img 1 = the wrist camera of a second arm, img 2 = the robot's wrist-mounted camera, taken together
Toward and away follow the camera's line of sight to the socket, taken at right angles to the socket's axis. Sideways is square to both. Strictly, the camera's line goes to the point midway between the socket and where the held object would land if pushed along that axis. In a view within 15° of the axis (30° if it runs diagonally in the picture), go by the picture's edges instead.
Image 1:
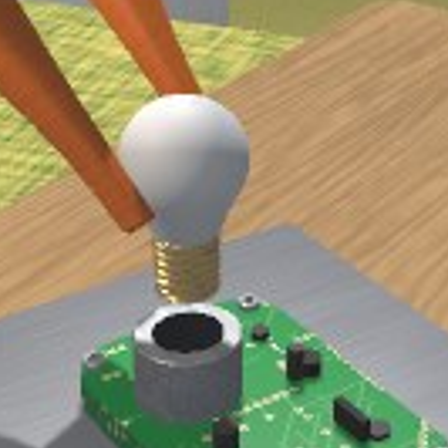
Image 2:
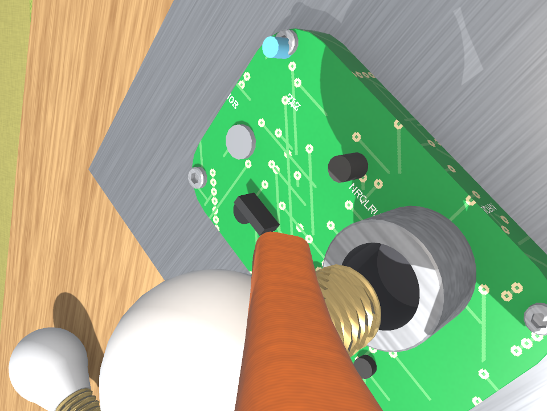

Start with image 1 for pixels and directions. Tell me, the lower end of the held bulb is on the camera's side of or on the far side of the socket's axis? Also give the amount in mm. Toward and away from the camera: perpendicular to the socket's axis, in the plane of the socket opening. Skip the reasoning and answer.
0.2 mm to the far side
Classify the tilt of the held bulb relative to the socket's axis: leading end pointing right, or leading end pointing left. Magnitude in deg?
1° right
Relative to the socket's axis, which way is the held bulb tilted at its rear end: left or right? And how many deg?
1° left
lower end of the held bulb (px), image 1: [188, 287]
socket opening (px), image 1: [188, 331]
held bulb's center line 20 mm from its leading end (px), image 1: [185, 203]
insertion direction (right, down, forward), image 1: [-0.06, 0.91, 0.41]
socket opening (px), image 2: [377, 286]
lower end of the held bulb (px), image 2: [344, 306]
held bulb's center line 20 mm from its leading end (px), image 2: [265, 350]
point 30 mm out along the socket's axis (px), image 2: [268, 345]
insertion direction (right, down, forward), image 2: [0.62, -0.16, 0.77]
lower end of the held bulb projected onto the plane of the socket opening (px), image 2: [377, 288]
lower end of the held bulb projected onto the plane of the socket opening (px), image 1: [188, 331]
